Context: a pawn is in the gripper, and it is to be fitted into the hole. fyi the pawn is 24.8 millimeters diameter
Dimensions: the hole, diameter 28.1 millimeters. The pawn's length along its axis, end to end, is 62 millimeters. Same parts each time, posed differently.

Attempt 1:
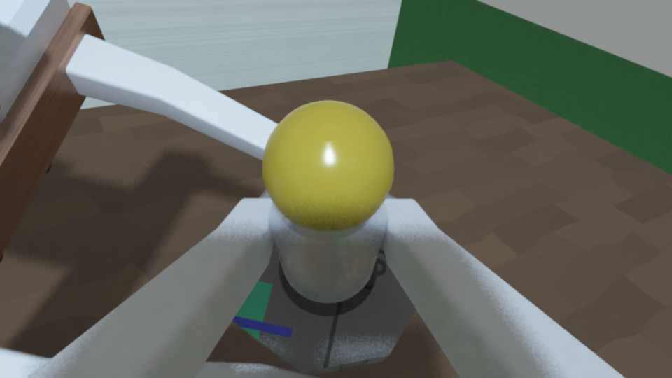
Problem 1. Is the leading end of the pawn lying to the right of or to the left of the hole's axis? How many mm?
0.0 mm
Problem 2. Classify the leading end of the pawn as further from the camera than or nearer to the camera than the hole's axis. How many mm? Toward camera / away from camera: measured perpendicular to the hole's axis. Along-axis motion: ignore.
0.0 mm
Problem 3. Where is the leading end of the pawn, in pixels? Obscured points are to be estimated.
(328,257)
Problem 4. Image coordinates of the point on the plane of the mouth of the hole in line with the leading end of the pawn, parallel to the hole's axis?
(328,265)

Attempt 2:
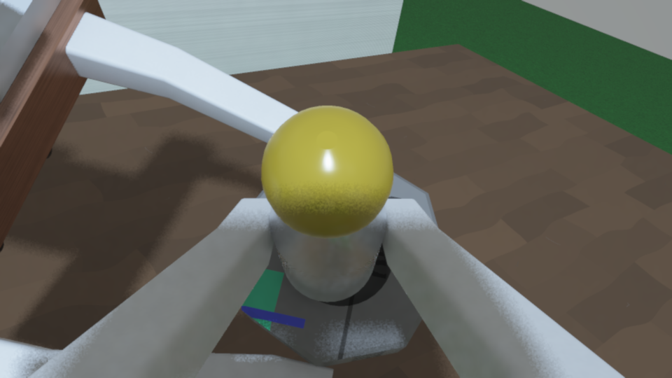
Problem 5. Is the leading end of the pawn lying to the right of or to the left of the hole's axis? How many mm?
left, 3.5 mm
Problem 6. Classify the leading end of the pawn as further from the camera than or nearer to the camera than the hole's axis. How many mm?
nearer, 1.0 mm
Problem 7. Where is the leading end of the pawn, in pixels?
(328,255)
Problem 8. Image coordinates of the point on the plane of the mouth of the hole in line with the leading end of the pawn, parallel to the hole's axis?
(328,257)
